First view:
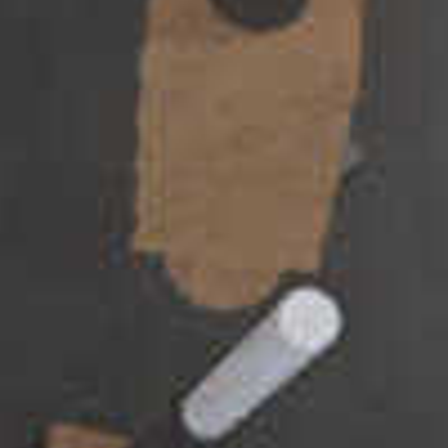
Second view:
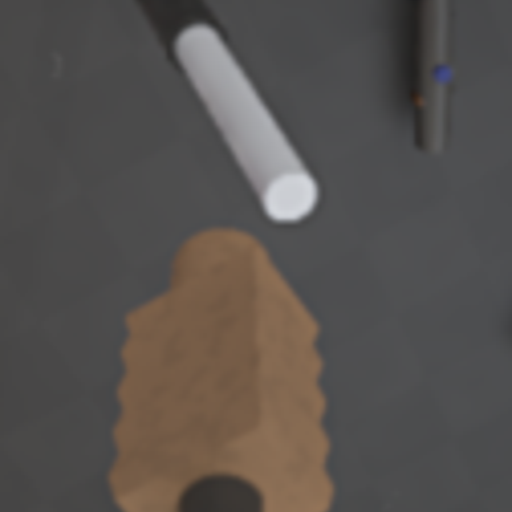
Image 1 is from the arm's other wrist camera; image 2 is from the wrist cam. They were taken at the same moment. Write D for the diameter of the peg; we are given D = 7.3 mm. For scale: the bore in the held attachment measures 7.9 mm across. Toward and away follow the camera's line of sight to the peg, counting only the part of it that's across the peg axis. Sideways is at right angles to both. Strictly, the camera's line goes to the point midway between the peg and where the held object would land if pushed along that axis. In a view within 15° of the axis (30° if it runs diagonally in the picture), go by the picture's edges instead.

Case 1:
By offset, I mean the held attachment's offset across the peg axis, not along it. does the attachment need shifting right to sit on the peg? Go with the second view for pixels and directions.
yes
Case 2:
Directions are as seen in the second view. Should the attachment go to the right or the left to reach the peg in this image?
The right
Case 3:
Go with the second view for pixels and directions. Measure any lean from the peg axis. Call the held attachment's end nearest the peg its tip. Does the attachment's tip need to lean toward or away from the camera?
It needs to lean toward the camera.
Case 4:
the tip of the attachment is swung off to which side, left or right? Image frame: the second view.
right
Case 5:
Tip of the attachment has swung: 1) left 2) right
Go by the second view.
2
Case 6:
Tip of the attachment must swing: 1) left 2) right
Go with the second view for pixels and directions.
1
